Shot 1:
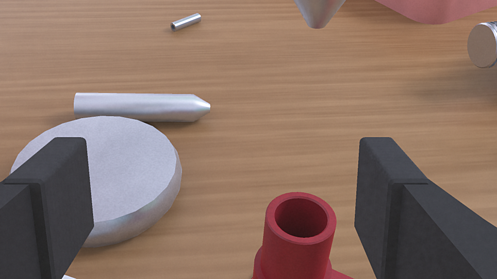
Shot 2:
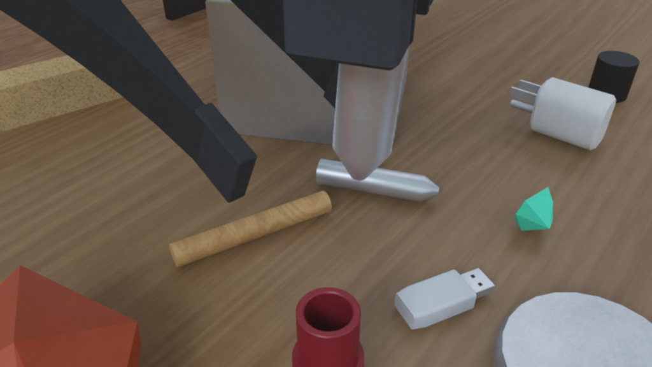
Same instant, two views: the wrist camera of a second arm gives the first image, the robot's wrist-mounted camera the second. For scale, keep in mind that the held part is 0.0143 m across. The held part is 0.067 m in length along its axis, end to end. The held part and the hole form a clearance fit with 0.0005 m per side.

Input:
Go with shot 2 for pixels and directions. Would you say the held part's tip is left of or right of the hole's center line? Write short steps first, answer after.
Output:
Tip at [358, 175], hole at [328, 310]
Gap along the axis ≈ 56.1 mm
Pushed straight in, it lands at [352, 322]
Its miss has a component of 24.3 px right
Scale that way ≈ 3.21 px/mm
Offset = 24.3 / 3.21 = 7.6 mm
Answer: Right
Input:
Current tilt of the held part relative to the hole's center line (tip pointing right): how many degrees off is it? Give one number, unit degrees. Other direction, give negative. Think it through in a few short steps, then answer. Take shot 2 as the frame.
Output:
Tip at [358, 175]
20 mm back along its center line: [367, 104]
If it were straight, that would be at [361, 104]
The difference has a component of 5.5 px right
At about 4.4 px/mm, that's 5.5 / 4.4 = 1.2 mm
Its top leans asin(1.2 / 20) = 3° that way, so its tip points left
Answer: -3
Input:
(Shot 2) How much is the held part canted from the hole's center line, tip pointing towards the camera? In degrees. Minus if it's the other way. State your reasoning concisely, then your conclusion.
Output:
If it were straight, the held part would be seen about 54° from end-on
It's seen about 55° from end-on
Its top leans 55 - 54 = 1° farther from the camera, so its tip points closer to the camera
Answer: 1
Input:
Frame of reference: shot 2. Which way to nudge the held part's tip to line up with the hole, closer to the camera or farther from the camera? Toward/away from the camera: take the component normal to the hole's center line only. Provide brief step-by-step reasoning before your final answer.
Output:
Shot 2: tip at [358, 175], hole at [328, 310]
Shot 1: tip at [316, 24], hole at [301, 216]
Let g be the gap along the axis, d the offset away from shot 2's camera, and s the offset to the right in shot 2
s ≈ 7.6 mm
In shot 2 it looks 32.8 mm out along the axis: 0.65 g + 0.76 d - 0.02 s = 32.8
In shot 1 it looks 44.5 mm out along the axis: 0.69 g - 0.59 d + 0.42 s = 44.5
Solving: g = 56.0 mm, d = -4.5 mm
Answer: Farther
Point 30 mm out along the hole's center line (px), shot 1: [314, 134]
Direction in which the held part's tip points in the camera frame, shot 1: [0.00, 0.80, 0.60]
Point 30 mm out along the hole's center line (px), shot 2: [328, 240]
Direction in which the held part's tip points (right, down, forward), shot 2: [-0.06, 0.80, 0.59]
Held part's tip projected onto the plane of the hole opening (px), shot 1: [292, 194]
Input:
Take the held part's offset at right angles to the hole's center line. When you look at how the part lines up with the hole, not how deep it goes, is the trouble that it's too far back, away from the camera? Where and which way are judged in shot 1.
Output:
Yes
